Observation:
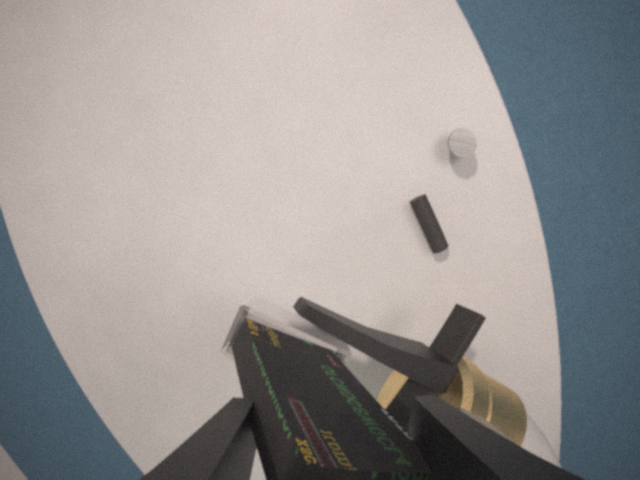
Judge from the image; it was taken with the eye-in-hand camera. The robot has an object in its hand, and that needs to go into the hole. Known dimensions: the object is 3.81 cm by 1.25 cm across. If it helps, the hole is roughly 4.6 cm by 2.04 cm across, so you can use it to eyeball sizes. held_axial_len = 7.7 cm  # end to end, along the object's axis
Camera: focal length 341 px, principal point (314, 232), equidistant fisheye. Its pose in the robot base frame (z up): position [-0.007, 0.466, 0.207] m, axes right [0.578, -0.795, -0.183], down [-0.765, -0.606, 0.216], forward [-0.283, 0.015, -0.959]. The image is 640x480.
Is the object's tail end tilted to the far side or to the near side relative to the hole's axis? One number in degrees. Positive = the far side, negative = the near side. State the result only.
3

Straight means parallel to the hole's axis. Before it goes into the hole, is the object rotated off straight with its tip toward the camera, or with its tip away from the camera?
It's rotated with its tip toward the camera.

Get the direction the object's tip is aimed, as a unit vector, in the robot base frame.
[-0.36, 0.33, -0.87]

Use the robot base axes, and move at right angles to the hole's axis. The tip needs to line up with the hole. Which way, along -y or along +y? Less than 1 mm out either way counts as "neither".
-y

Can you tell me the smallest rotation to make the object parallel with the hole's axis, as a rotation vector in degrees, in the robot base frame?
[-18, -5, 6]

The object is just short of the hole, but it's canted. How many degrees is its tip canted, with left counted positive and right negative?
+20°

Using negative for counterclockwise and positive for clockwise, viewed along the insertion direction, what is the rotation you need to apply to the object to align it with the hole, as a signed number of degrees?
-2°

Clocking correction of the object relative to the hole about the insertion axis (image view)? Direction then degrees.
CCW 2 deg

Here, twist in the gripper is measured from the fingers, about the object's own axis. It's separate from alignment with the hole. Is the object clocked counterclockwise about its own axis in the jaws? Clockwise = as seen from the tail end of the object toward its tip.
no

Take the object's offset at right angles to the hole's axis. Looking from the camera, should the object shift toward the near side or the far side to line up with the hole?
Far side

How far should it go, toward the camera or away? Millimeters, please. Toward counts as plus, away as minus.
-5.3 mm

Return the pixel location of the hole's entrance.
(285, 355)

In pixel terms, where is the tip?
(282, 347)

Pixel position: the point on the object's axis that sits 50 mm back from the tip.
(327, 424)

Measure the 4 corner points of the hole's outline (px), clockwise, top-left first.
(243, 309), (346, 355), (325, 396), (225, 352)

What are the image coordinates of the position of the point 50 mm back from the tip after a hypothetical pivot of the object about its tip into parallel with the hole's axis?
(265, 406)
